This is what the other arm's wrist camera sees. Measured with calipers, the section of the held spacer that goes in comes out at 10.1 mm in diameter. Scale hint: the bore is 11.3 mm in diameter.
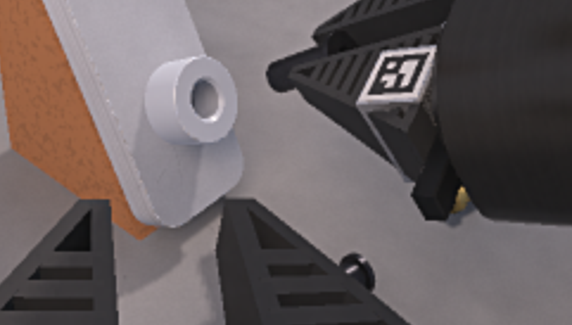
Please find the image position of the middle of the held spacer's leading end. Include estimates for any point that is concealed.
(279, 76)

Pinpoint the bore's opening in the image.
(207, 99)

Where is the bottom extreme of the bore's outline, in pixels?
(210, 118)

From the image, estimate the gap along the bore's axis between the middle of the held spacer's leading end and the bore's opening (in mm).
9.2

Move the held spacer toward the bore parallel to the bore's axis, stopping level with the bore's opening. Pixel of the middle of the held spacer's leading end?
(257, 80)

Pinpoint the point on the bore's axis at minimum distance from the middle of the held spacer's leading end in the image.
(229, 96)

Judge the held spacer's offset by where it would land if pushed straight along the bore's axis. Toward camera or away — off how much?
22.7 mm away from the camera.

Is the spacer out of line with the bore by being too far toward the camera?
No

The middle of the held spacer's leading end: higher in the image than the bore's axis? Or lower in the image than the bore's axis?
higher

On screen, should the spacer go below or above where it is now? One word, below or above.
below

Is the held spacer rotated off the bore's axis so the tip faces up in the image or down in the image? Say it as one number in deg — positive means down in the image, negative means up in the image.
7

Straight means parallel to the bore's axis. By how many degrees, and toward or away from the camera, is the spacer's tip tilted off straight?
9 degrees, away from the camera.

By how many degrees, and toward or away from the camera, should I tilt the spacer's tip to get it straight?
9 degrees, toward the camera.
